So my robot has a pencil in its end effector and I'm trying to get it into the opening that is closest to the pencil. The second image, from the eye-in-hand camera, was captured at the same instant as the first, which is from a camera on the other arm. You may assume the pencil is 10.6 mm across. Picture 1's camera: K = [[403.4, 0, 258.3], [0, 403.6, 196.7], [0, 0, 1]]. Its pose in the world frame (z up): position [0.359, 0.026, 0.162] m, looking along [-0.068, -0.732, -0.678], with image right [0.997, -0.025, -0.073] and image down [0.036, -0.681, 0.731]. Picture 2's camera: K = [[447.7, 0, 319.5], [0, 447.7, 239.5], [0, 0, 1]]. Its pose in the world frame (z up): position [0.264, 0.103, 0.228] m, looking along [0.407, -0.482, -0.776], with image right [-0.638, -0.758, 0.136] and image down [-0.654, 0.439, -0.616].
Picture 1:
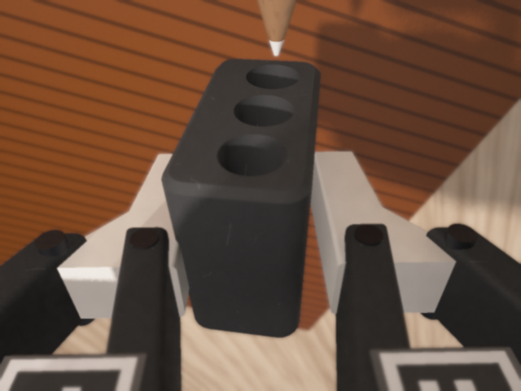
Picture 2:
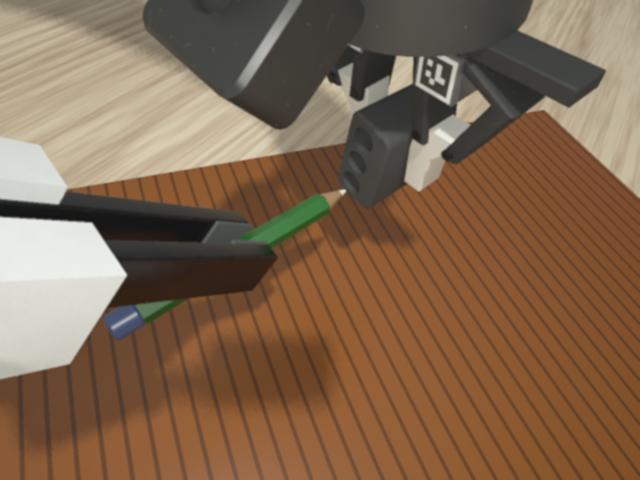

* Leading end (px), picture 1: [276, 54]
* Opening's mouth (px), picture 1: [272, 76]
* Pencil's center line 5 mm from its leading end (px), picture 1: [276, 30]
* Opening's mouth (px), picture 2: [351, 182]
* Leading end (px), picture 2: [345, 190]
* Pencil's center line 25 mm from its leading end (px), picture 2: [302, 215]
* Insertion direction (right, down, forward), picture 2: [0.77, -0.49, 0.42]
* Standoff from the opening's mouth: 2.7 mm
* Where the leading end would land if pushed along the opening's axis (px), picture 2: [349, 188]
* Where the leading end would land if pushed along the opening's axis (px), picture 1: [276, 67]

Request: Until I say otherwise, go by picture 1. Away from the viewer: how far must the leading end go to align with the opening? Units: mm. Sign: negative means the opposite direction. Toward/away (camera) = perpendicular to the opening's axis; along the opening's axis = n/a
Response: -4.3

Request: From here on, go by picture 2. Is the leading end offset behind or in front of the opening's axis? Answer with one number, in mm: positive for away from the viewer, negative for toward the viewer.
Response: +4.0

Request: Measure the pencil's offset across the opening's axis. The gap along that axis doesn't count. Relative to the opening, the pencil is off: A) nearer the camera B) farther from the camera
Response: B
